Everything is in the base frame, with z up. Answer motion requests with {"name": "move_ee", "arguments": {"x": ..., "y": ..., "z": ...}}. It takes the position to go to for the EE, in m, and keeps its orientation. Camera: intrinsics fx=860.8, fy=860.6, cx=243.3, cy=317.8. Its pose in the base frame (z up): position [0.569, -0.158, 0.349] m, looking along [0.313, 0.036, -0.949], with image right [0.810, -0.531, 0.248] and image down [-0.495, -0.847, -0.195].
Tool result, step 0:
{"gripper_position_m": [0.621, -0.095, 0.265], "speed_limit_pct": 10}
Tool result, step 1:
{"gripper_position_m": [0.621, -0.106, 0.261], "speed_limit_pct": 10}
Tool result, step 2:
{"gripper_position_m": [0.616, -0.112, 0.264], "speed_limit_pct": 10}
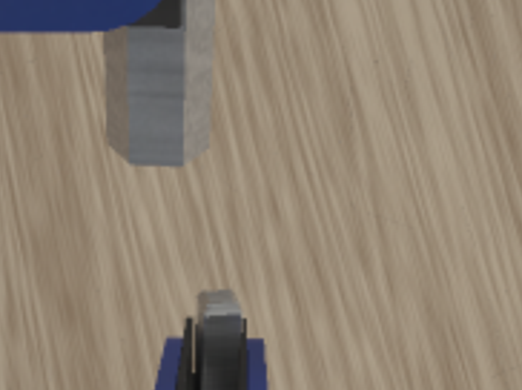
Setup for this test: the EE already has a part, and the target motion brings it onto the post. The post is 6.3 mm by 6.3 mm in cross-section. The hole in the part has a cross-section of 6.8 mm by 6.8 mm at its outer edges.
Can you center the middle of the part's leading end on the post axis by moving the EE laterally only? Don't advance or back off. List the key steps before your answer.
Now at [0.616, -0.112, 0.264]
Move by [0.011, -0.002, -0.002]
x: 0.616 + 0.011 = 0.627
y: -0.112 - 0.002 = -0.114
z: 0.264 - 0.002 = 0.262
Answer: {"name": "move_ee", "arguments": {"x": 0.627, "y": -0.114, "z": 0.262}}
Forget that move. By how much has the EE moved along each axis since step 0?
[-0.005, -0.017, -0.001]
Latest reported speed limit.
10%
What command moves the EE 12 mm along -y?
{"name": "move_ee", "arguments": {"x": 0.616, "y": -0.124, "z": 0.264}}
